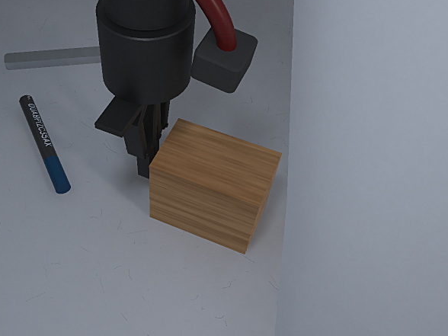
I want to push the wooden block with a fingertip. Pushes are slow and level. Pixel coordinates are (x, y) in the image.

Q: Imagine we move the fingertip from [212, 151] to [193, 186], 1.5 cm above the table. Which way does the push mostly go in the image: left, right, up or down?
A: down

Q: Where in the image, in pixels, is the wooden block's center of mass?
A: [212, 187]

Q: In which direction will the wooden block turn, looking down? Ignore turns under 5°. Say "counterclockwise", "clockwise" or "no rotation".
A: counterclockwise
